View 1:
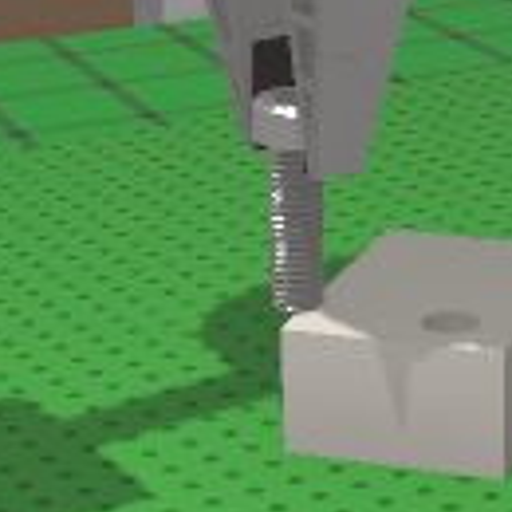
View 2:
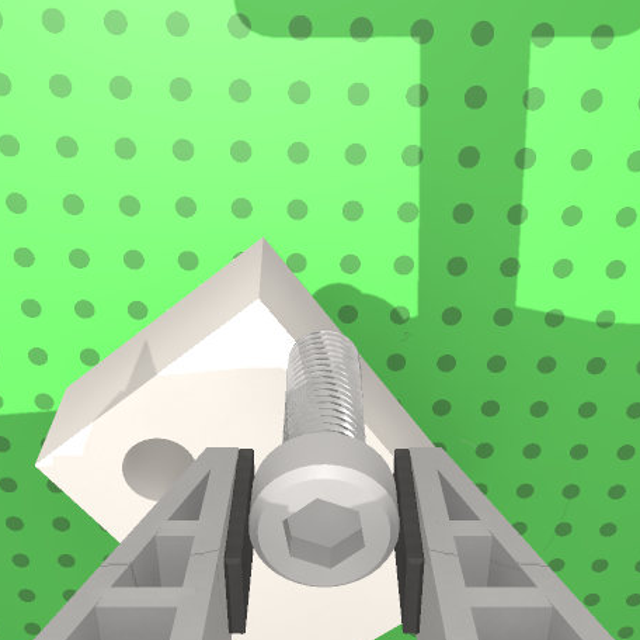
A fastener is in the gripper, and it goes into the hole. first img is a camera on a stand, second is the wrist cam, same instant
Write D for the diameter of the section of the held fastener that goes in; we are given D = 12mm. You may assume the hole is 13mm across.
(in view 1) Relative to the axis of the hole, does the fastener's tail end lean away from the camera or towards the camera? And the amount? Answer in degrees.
1° towards
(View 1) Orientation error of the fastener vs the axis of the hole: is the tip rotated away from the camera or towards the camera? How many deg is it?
1° away
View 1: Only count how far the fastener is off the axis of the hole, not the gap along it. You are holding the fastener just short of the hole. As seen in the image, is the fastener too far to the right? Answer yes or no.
No
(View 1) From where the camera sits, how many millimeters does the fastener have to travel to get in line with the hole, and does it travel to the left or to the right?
33 mm, to the right
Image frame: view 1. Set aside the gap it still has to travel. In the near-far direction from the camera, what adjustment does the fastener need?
Move it nearer the camera.
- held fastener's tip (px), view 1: (298,303)
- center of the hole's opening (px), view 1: (450,322)
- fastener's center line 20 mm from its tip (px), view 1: (297,217)
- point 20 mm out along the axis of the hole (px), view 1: (448,233)
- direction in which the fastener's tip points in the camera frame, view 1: [0.01, 0.94, 0.34]
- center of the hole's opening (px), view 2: (159,470)
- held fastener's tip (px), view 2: (324,361)
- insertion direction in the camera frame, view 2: [-0.03, -0.55, 0.84]
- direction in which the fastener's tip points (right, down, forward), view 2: [0.00, -0.55, 0.84]
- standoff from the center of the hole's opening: 0 mm
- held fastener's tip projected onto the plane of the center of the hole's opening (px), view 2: (324,360)
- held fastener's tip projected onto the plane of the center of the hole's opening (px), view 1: (298,304)
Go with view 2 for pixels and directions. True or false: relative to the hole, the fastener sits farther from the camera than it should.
False
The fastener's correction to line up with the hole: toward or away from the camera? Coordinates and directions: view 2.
Away
